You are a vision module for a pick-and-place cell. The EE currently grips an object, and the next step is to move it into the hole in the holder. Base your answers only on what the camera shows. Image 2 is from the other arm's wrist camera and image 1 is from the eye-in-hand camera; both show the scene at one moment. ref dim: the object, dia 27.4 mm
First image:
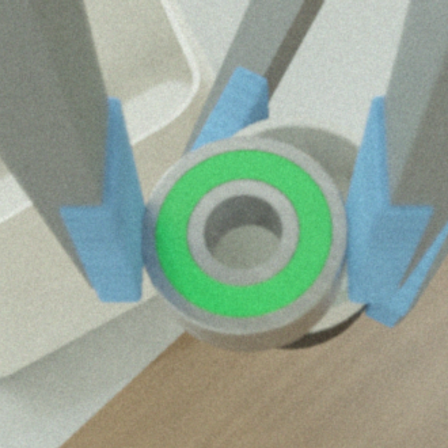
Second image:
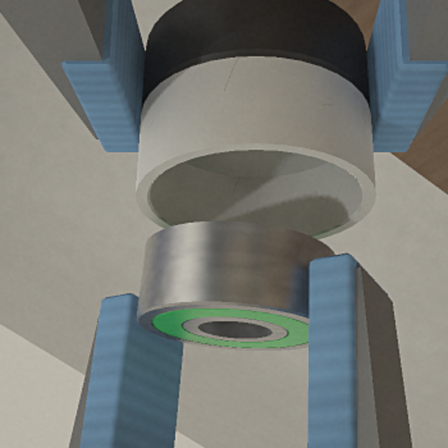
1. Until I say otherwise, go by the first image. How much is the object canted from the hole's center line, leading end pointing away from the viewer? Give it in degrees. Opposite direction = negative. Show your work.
If it were straight, the object would be seen about 20° from end-on
It's seen about 20° from end-on
Its tail end leans 20 - 20 = 0°
Final answer: 0
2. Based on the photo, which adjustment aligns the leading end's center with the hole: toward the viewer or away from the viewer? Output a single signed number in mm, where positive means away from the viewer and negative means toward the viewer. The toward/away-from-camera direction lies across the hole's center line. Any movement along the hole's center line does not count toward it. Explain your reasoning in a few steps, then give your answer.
The first image: leading end at (249, 259), hole at (296, 211)
The second image: leading end at (240, 255), hole at (256, 202)
Let g be the gap along the axis, d the offset away from the first image's camera, and s the offset to the right in the first image
s ≈ -6.3 mm
In the first image it looks -7.6 mm out along the axis: 0.4 g + 0.92 d + 0.06 s = -7.6
In the second image it looks 7.6 mm out along the axis: 0.9 g - 0.39 d - 0.16 s = 7.6
Solving: g = 3.3 mm, d = -9.3 mm
Final answer: +9.3
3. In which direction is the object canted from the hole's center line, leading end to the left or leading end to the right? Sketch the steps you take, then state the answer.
Leading end at (249, 259)
10 mm back along its center line: (243, 234)
If it were straight, that would be at (249, 233)
The difference has a component of 6.0 px to the left
At about 7.61 px/mm, that's 6.0 / 7.61 = 0.8 mm
Its tail end leans asin(0.8 / 10) = 5° that way, so its leading end points to the right
Final answer: right
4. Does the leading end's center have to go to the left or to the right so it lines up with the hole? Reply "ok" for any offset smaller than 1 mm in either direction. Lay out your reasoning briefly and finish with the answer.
Leading end at (249, 259), hole at (296, 211)
Gap along the axis ≈ 3.2 mm
Pushed straight in, it lands at (248, 267)
Its miss has a component of 42.3 px to the left
Scale that way ≈ 6.75 px/mm
Offset = 42.3 / 6.75 = 6.3 mm
Final answer: right
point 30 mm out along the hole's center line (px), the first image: (313, 105)
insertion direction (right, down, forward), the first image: [0.03, 0.21, 0.98]
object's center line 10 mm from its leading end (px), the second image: (235, 323)
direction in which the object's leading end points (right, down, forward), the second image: [0.07, -0.93, 0.35]
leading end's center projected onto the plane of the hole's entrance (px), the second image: (241, 235)
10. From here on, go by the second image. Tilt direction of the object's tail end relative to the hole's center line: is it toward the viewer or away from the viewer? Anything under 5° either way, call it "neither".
neither
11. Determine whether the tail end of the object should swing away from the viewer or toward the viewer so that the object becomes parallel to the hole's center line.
toward
